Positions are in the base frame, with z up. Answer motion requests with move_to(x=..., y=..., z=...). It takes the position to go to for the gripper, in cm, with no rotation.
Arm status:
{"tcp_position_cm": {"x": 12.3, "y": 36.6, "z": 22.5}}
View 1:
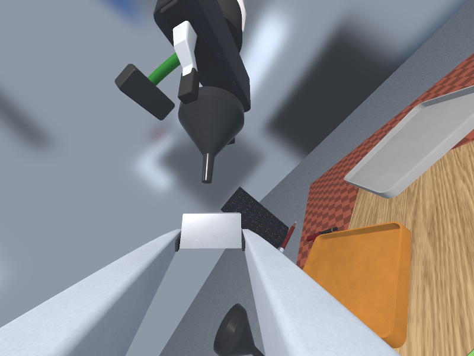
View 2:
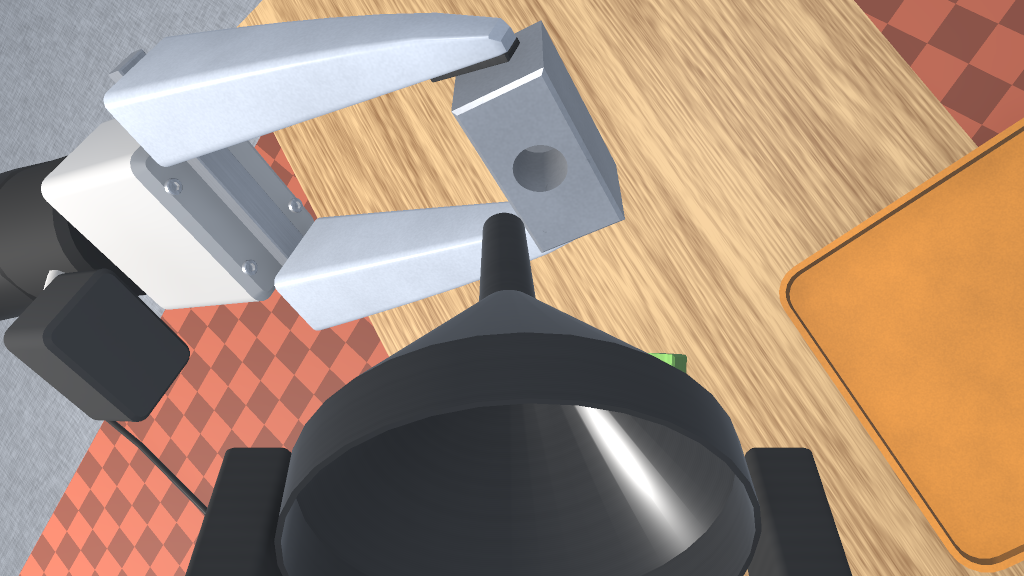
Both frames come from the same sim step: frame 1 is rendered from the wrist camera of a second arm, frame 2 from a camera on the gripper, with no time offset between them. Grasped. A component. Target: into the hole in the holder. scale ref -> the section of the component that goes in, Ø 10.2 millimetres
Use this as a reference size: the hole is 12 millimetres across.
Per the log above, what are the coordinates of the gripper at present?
{"x": 12.3, "y": 36.6, "z": 22.5}
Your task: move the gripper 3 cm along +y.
move_to(x=12.3, y=39.6, z=22.5)
